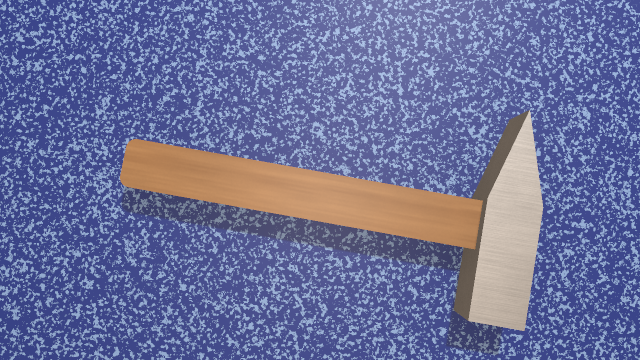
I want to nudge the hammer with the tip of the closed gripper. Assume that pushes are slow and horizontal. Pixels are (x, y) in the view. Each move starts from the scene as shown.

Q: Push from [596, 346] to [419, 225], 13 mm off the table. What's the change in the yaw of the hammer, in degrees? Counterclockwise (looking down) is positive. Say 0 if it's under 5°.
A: -56

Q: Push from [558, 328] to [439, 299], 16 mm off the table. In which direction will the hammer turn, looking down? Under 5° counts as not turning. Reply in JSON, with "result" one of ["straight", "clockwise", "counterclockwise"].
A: {"result": "clockwise"}

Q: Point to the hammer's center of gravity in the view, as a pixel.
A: [479, 232]

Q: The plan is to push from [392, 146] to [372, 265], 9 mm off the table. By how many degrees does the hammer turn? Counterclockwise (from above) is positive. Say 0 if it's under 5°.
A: 47

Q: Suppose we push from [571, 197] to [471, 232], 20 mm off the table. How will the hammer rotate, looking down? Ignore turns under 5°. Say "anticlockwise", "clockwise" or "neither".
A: anticlockwise
